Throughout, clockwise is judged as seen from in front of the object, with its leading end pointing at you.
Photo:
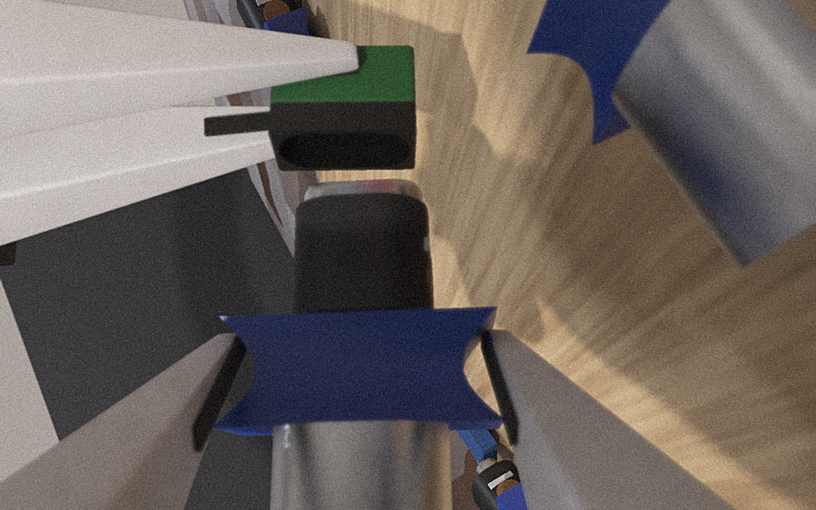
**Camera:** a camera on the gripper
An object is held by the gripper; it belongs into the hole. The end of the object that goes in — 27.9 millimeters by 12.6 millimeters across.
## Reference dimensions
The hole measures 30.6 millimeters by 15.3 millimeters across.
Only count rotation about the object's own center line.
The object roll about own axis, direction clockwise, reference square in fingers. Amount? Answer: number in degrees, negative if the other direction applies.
5

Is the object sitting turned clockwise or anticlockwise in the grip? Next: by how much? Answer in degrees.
5° clockwise

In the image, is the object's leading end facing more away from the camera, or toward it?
Away
